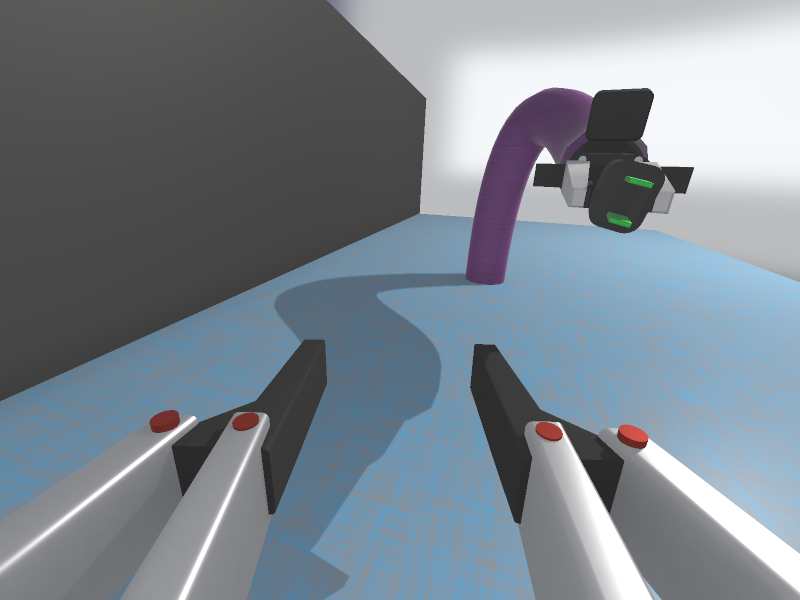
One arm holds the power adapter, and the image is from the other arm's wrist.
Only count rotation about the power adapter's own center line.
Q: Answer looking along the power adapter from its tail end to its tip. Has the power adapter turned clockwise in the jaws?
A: no
